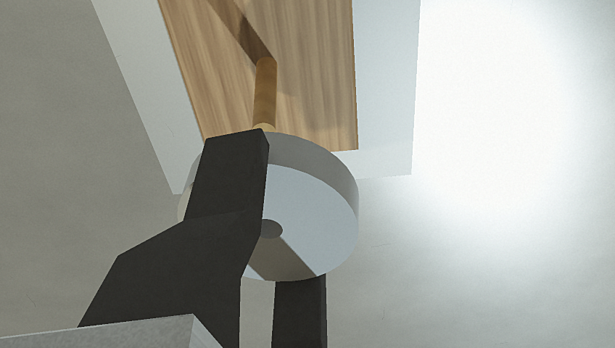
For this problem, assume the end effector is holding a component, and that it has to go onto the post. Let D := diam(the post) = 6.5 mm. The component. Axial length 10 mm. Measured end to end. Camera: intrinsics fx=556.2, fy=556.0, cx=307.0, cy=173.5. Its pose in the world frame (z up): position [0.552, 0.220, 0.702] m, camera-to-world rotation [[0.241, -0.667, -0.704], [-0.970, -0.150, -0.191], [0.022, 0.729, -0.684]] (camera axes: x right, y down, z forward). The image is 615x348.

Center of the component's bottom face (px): (273, 196)
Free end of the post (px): (263, 132)
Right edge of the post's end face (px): (275, 132)
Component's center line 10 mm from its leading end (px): (267, 228)
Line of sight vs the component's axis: 48°
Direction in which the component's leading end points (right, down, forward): [0.09, -0.70, 0.71]
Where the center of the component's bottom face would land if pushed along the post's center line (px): (275, 128)

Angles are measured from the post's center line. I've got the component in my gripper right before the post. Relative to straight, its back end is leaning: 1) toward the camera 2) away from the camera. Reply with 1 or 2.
1

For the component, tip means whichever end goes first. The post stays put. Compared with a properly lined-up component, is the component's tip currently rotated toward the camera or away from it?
The tip is rotated 2° away from the camera.

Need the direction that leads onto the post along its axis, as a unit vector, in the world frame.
[0.00, 0.00, -1.00]

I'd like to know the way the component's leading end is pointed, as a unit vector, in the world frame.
[-0.01, -0.11, -0.99]

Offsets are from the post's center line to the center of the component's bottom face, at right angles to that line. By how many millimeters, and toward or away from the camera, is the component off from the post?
1.3 mm toward the camera.

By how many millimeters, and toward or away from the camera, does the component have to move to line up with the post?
1.3 mm away from the camera.

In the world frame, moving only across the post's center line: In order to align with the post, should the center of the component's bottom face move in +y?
Yes

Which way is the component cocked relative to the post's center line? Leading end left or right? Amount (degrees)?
6° right

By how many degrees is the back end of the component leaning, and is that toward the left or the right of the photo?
6°, toward the left.

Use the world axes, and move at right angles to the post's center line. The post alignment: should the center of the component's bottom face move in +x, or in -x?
-x
